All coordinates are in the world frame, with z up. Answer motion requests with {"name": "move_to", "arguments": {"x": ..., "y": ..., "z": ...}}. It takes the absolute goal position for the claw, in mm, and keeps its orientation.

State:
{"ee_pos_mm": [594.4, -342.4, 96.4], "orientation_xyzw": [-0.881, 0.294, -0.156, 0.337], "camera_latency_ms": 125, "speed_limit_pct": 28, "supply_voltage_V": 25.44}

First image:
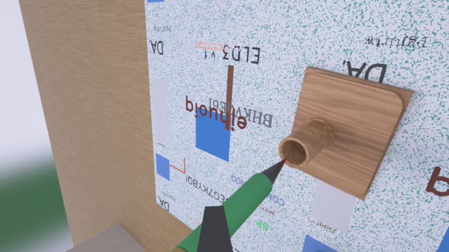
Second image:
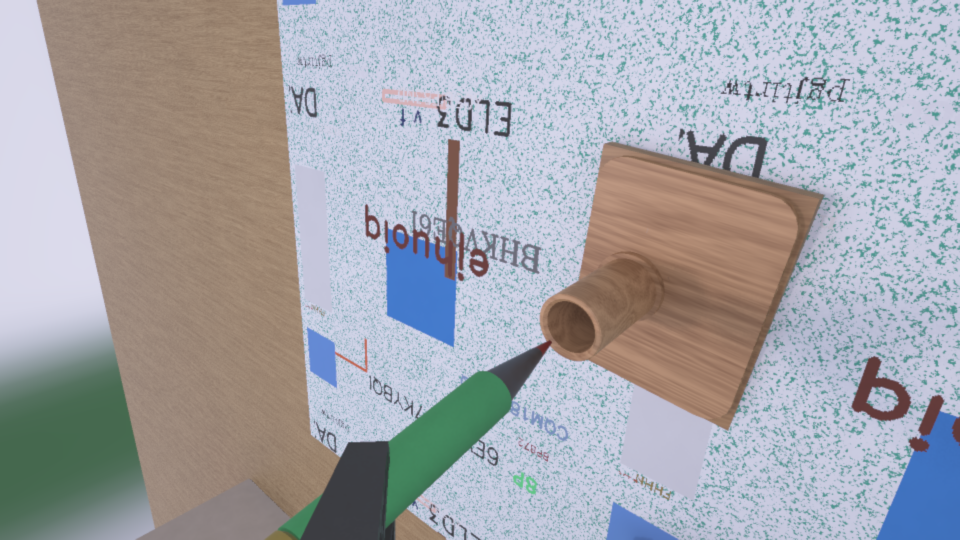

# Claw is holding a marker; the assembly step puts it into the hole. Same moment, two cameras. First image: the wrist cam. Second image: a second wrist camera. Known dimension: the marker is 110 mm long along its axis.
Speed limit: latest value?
28%
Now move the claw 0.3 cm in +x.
{"name": "move_to", "arguments": {"x": 597.4, "y": -342.4, "z": 96.4}}
